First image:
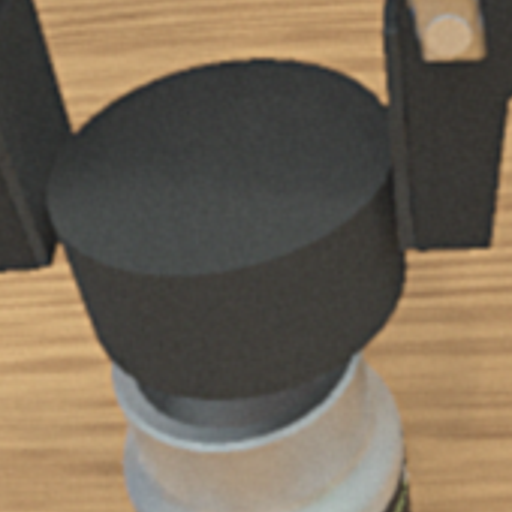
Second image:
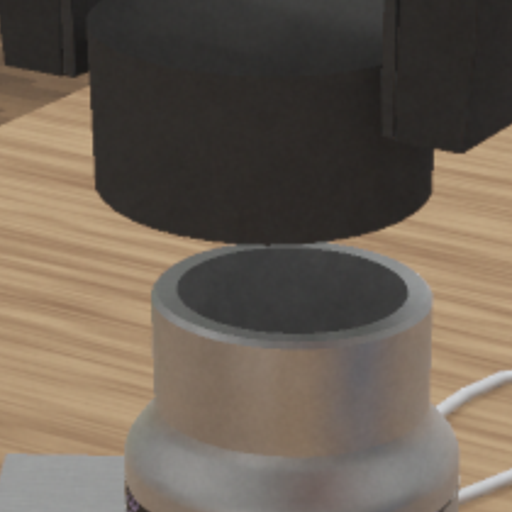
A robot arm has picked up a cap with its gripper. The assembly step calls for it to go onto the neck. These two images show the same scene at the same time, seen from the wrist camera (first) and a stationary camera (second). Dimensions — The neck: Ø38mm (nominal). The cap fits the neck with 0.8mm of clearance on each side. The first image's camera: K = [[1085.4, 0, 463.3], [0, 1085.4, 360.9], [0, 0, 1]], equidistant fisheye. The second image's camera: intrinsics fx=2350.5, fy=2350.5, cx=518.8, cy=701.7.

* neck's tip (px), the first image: (233, 344)
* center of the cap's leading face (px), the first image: (246, 277)
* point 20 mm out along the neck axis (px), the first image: (207, 245)
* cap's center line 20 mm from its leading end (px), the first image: (220, 162)
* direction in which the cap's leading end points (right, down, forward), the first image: [0.03, 0.67, 0.74]
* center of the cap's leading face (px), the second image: (265, 183)
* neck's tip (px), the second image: (292, 288)
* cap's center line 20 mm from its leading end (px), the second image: (263, 32)
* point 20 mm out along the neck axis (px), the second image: (292, 143)
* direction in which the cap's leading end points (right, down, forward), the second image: [-0.05, 0.84, 0.54]
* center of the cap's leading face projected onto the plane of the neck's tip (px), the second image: (265, 281)
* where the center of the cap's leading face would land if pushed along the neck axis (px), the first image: (262, 345)

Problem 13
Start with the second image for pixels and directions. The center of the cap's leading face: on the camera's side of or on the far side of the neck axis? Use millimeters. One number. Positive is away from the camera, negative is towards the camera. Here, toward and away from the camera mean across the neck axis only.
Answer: 2

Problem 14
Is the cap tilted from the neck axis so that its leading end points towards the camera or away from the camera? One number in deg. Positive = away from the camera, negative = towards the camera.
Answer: 1
